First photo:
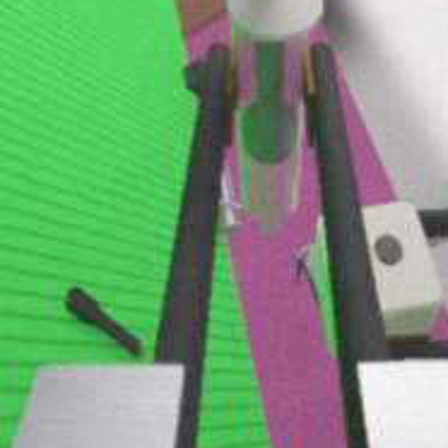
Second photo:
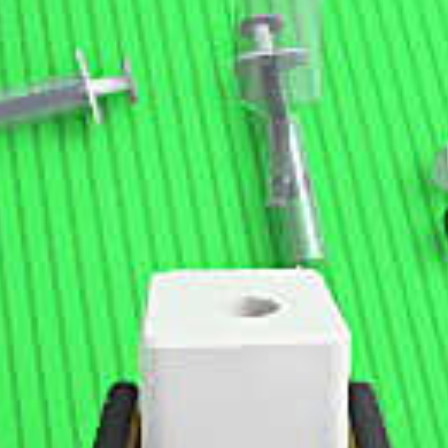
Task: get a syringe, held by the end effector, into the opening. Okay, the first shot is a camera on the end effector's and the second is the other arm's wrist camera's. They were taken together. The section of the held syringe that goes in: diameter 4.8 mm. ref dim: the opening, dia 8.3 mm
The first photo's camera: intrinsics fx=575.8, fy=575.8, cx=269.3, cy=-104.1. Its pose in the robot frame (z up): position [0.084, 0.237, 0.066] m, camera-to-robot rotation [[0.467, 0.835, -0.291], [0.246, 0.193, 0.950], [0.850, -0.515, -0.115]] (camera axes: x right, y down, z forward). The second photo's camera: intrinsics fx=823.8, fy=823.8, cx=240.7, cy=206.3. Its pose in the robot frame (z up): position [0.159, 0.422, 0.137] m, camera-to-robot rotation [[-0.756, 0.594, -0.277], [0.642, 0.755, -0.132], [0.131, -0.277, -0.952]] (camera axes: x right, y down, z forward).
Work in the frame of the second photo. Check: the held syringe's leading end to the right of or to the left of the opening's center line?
Right
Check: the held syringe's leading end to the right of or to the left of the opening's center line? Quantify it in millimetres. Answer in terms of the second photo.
Right, 4.4 mm
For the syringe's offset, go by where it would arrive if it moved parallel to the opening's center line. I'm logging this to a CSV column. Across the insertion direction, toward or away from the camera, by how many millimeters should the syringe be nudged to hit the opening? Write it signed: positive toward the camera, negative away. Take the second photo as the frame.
33.0
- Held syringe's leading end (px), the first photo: [270, 229]
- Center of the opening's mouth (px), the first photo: [388, 249]
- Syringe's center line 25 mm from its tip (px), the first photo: [270, 182]
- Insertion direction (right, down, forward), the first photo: [0.00, 0.81, 0.58]
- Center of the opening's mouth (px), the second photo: [248, 307]
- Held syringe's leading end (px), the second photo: [276, 206]
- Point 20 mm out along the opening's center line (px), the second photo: [247, 164]
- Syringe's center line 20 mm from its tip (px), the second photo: [277, 91]
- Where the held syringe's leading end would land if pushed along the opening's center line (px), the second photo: [276, 243]
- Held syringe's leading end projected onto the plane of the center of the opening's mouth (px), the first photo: [270, 240]
